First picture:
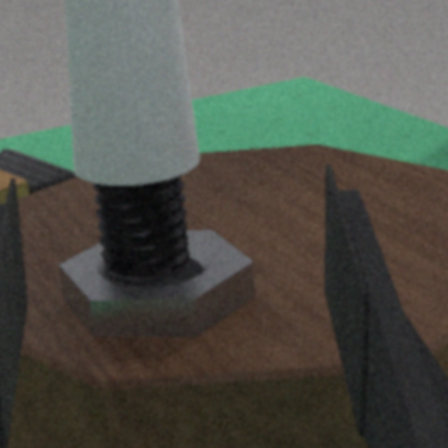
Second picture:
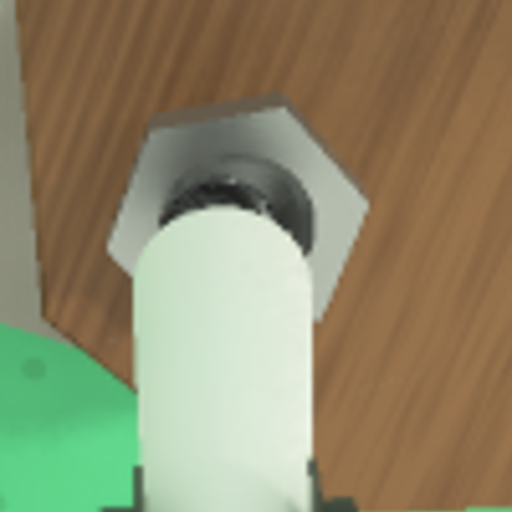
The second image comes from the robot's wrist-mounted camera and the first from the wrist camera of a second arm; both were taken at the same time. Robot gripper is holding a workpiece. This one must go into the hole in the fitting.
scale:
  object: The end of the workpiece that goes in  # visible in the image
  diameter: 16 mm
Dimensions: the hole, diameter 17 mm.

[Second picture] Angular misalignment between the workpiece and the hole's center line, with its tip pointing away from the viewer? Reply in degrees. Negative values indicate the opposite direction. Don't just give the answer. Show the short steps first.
Tip at [219, 231]
50 mm back along its center line: [225, 407]
If it were straight, that would be at [228, 406]
The difference has a component of 0.6 px away from the viewer
At about 8.35 px/mm, that's 0.6 / 8.35 = 0.1 mm
Its tail end leans asin(0.1 / 50) = 0° that way
Answer: 0
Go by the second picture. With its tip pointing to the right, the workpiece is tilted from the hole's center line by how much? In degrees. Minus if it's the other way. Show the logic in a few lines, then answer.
Tip at [219, 231]
50 mm back along its center line: [225, 407]
If it were straight, that would be at [228, 406]
The difference has a component of 3.5 px to the left
At about 9.37 px/mm, that's 3.5 / 9.37 = 0.4 mm
Its tail end leans asin(0.4 / 50) = 0° that way
Answer: 0
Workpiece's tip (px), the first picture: [146, 266]
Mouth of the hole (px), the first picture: [154, 263]
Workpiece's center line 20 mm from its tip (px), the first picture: [136, 158]
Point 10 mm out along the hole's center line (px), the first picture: [150, 209]
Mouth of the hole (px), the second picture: [237, 227]
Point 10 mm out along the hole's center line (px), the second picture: [239, 257]
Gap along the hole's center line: 0.2 mm
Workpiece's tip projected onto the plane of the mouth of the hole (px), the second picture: [219, 230]
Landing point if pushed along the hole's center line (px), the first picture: [146, 267]
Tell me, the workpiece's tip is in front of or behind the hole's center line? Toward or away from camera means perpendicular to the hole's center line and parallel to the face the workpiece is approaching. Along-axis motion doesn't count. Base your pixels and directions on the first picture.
In front
